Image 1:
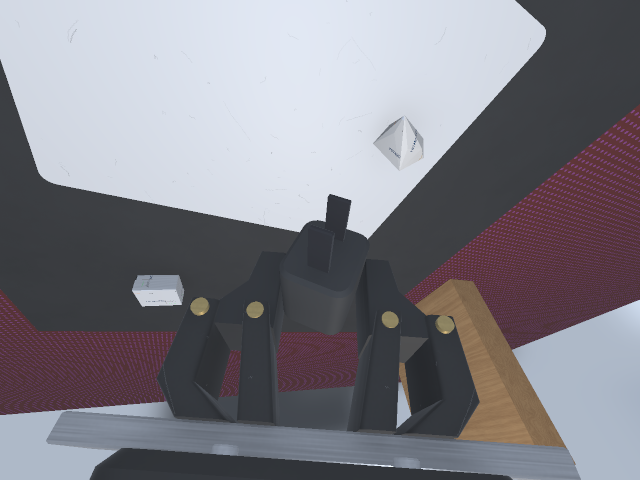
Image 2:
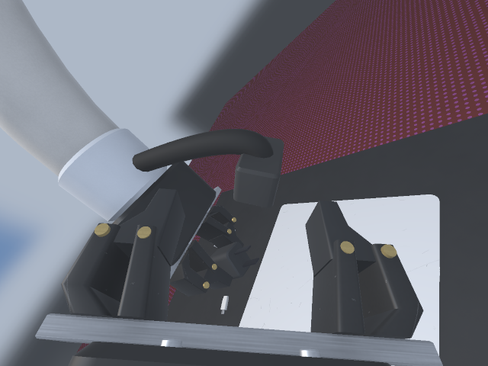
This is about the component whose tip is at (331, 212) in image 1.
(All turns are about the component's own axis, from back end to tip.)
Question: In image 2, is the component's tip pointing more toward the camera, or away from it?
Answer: Toward

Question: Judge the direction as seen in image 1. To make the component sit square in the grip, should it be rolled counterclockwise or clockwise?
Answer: Counterclockwise
